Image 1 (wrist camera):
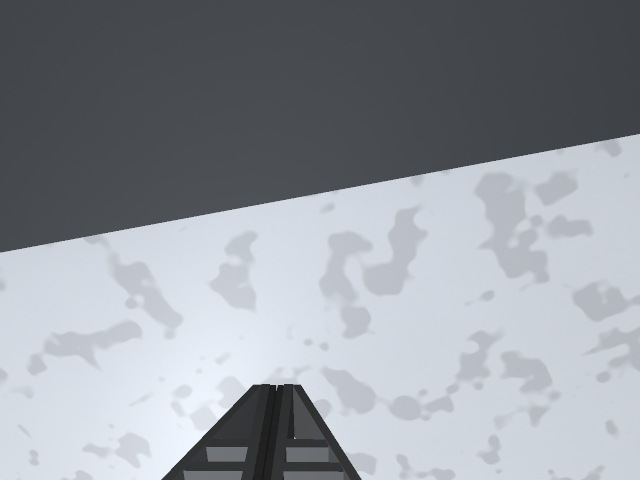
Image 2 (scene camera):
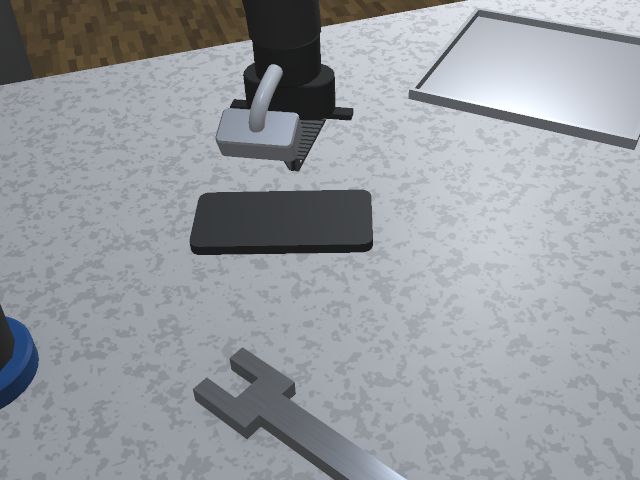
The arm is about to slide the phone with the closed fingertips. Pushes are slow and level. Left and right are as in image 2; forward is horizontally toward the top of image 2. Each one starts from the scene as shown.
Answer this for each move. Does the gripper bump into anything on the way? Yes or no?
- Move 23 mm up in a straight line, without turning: No
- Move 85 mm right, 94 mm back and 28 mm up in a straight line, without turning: No
